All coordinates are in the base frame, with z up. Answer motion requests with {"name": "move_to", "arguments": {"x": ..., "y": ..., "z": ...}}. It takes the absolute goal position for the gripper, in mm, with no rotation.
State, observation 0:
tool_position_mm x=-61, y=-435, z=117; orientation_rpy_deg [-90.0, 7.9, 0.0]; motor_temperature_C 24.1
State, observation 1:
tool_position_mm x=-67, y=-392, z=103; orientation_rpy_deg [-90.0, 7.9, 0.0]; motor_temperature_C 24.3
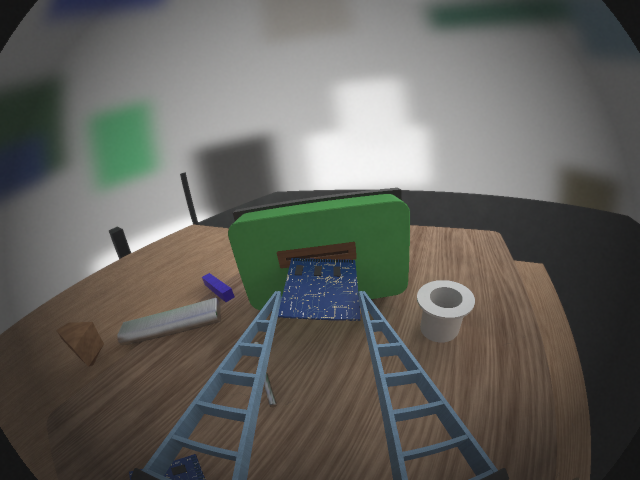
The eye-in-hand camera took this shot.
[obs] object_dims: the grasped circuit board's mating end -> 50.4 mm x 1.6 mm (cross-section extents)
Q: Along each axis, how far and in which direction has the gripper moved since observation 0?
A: x=-6, y=43, z=-14
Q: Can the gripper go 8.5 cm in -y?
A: {"name": "move_to", "arguments": {"x": -67, "y": -477, "z": 103}}
